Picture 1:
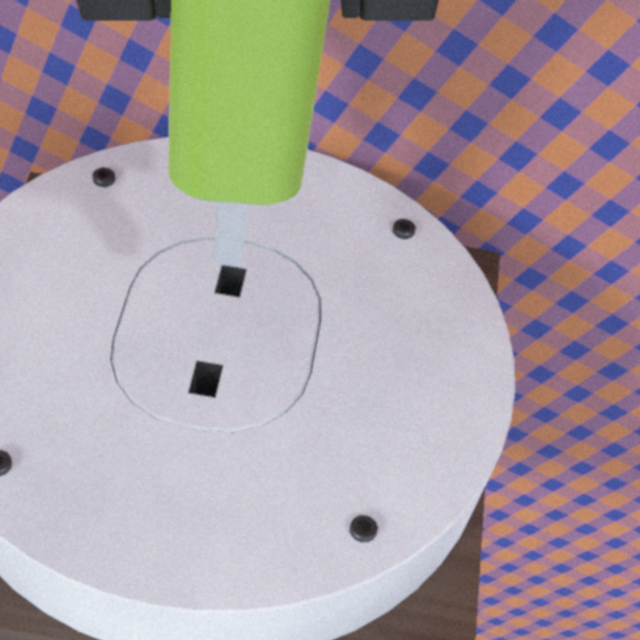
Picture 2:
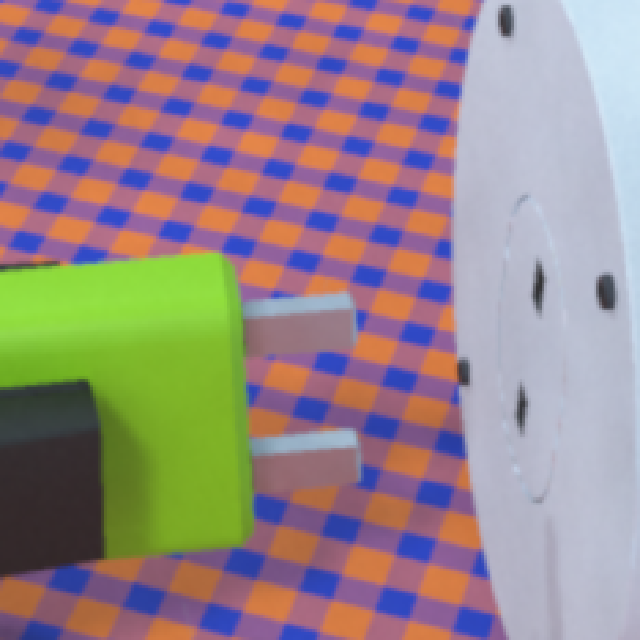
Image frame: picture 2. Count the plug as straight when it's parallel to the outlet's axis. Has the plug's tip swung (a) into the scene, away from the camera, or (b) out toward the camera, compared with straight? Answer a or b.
b

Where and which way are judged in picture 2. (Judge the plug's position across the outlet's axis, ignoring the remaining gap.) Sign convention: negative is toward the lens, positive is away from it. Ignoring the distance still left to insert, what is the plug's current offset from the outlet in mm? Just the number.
3.8

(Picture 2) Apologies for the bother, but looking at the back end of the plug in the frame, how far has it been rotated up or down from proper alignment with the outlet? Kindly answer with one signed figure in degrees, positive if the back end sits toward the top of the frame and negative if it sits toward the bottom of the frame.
-2.1°

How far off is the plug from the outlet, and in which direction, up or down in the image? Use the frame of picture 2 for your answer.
3.9 mm down

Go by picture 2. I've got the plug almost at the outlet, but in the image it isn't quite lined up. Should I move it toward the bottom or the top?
top
